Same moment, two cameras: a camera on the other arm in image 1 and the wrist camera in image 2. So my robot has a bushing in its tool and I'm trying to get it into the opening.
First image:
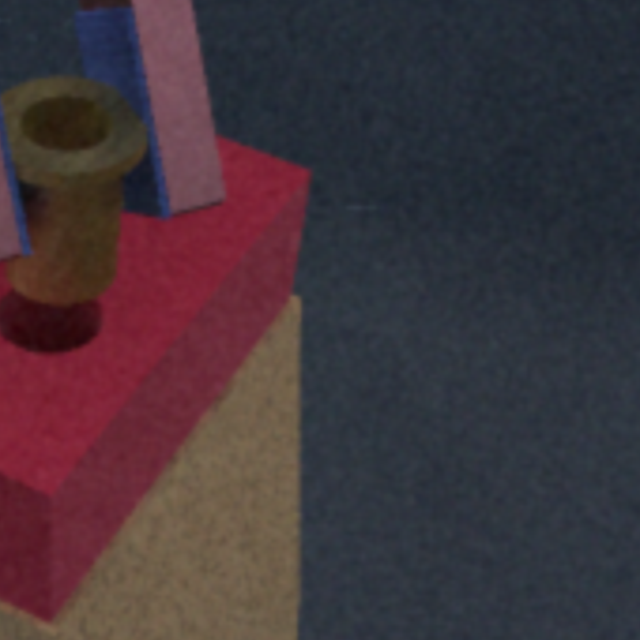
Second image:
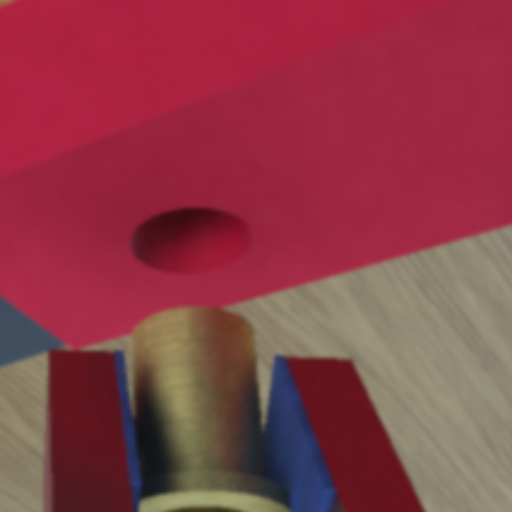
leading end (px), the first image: (61, 266)
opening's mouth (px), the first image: (49, 315)
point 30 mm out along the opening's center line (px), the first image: (55, 119)
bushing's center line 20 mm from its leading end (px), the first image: (66, 130)
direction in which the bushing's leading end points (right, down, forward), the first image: [-0.13, 0.65, 0.74]
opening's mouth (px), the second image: (190, 242)
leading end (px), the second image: (192, 336)
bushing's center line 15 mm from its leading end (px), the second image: (199, 467)
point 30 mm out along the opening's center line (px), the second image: (205, 500)
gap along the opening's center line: 10.4 mm
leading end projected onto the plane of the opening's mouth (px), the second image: (188, 255)
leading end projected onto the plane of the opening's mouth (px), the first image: (59, 330)
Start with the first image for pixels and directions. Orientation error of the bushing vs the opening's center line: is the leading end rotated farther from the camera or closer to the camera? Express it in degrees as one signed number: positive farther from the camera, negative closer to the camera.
0
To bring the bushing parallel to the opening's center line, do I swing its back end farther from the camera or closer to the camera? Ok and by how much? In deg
0 degrees
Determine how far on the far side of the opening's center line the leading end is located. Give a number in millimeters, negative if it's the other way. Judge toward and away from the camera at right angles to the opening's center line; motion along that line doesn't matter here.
-2.5
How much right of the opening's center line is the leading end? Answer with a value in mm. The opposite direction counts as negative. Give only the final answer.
1.2
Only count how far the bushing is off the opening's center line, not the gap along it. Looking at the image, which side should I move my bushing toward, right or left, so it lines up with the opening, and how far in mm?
Left, 1.2 mm
